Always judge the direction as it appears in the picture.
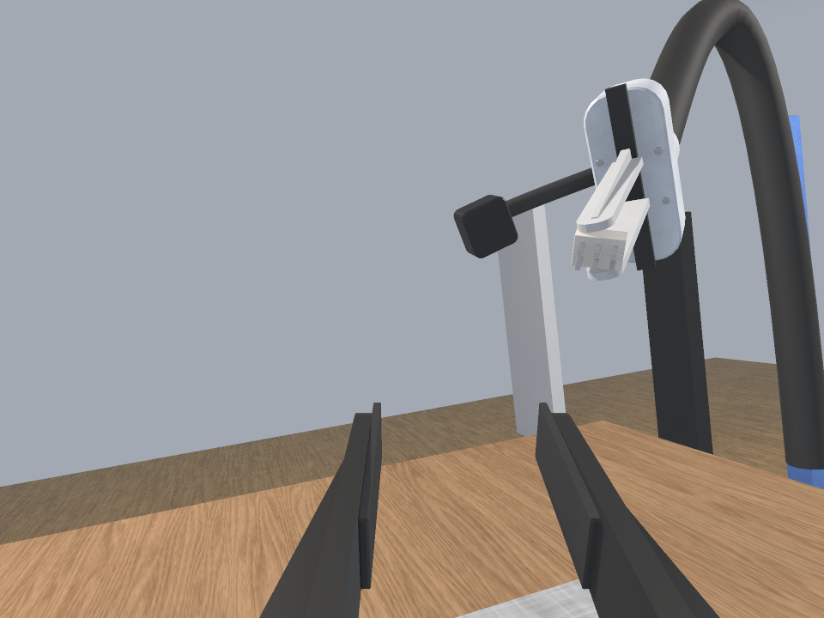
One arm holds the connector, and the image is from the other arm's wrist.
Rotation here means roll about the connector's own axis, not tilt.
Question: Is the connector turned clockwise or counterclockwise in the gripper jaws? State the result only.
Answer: clockwise
